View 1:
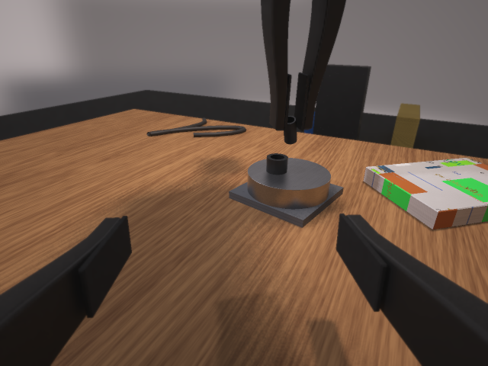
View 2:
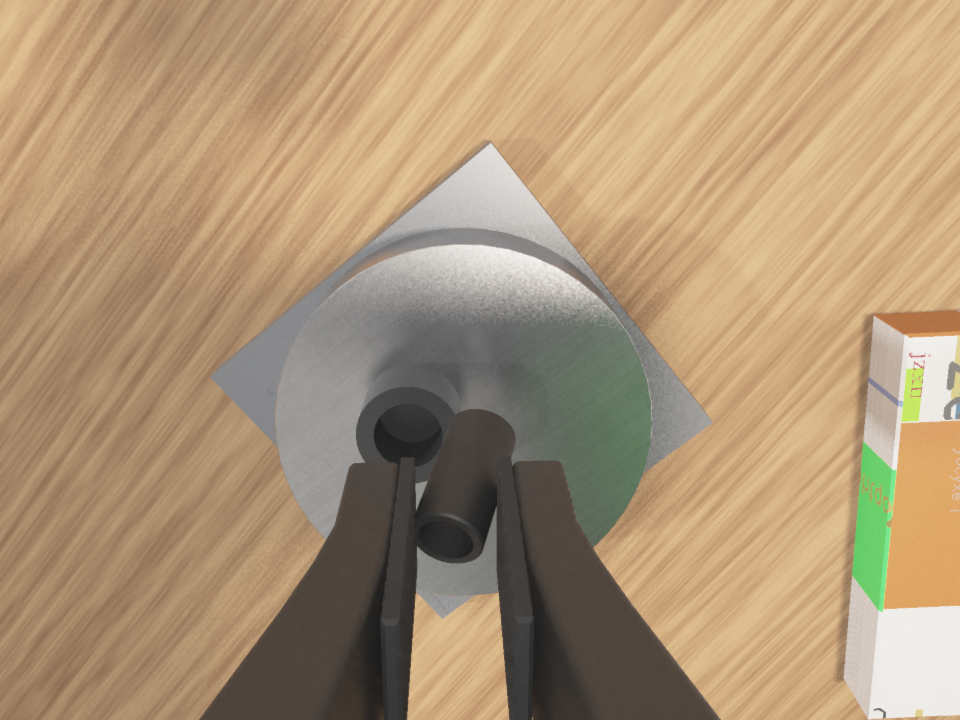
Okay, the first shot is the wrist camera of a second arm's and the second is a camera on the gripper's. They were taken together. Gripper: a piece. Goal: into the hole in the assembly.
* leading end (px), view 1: [290, 140]
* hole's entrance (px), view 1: [277, 156]
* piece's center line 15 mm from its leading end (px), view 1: [289, 125]
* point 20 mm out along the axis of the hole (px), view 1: [278, 132]
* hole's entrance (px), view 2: [408, 436]
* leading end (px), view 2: [482, 434]
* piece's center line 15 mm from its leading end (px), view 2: [456, 510]
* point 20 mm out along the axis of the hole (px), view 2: [399, 490]
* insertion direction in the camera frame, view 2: [-0.02, -0.30, 0.95]
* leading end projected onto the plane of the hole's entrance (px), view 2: [481, 406]
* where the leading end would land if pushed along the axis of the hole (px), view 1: [289, 154]
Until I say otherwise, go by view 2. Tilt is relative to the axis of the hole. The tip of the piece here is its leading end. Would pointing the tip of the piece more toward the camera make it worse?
Yes
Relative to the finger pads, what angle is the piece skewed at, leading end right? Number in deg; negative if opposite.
15
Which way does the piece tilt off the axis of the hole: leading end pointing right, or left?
right
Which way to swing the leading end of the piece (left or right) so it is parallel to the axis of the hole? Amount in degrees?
13° left
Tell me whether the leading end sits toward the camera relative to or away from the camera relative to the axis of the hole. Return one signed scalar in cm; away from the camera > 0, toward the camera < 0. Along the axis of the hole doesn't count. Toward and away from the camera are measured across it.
-0.59
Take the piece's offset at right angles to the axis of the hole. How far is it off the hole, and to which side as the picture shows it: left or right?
11.4 mm to the right
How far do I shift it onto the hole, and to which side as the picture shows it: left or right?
11.4 mm to the left
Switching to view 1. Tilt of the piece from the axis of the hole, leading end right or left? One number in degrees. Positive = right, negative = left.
6
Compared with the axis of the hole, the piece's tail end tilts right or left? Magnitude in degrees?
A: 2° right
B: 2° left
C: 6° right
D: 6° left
D
